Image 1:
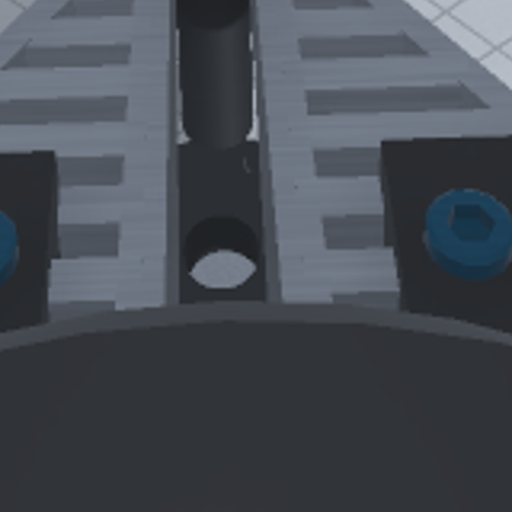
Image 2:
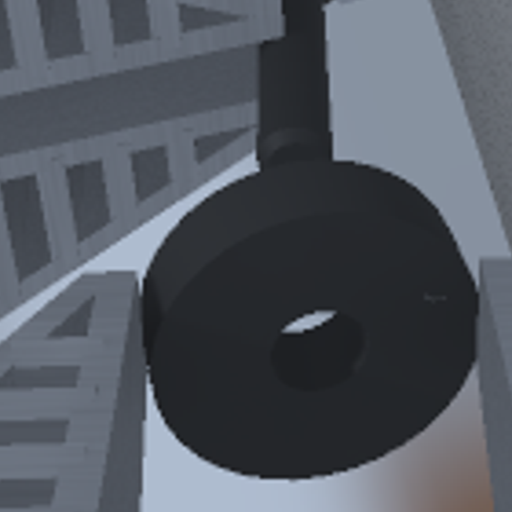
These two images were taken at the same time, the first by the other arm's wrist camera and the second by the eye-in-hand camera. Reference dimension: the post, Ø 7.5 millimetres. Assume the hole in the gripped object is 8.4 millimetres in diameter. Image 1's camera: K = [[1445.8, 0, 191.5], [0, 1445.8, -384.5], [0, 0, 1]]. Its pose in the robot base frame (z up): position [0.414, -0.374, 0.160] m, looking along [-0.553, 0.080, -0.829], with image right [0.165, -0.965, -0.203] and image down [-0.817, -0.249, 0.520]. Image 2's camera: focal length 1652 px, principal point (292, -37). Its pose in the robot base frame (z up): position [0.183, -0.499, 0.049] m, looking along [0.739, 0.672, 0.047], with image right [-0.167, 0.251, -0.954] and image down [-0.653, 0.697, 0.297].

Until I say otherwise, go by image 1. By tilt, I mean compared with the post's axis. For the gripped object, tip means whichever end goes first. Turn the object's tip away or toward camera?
away
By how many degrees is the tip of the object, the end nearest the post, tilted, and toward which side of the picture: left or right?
2° to the left
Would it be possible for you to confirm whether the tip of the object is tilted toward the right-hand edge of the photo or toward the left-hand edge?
It is tilted toward the left-hand edge.
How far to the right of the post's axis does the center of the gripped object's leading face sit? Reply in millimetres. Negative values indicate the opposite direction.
-0.1
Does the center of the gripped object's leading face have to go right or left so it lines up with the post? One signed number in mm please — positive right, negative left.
0.1
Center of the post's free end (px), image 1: (217, 129)
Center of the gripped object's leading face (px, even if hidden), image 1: (221, 251)
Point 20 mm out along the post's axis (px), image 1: (223, 264)
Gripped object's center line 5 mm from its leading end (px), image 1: (223, 274)
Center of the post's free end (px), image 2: (295, 165)
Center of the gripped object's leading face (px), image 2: (299, 293)
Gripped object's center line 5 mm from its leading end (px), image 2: (312, 330)
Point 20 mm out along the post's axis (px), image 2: (299, 307)
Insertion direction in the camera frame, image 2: [-0.02, -0.51, 0.86]
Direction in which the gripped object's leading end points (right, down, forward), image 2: [-0.21, -0.46, 0.86]
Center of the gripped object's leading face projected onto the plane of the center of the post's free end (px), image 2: (296, 166)
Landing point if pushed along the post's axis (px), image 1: (216, 128)
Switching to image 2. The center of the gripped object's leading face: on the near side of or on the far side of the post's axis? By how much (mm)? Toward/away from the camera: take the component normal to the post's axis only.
Far side, 0.1 mm
